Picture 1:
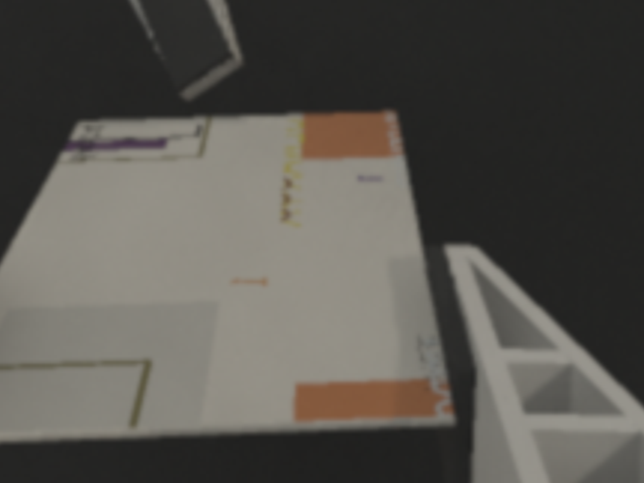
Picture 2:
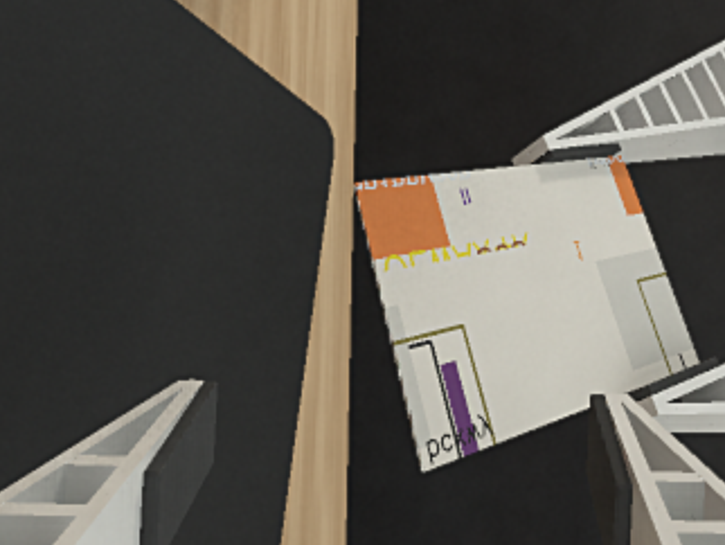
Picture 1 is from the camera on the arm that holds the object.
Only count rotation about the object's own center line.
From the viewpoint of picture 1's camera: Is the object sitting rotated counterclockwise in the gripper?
Yes

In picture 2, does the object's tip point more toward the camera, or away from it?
Toward

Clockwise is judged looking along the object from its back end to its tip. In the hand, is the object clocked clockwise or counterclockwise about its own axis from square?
Counterclockwise

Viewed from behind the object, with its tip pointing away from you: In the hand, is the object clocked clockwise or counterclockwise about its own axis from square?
Counterclockwise

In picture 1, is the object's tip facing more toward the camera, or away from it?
Away

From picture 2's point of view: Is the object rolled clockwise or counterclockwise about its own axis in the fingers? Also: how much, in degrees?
4° clockwise
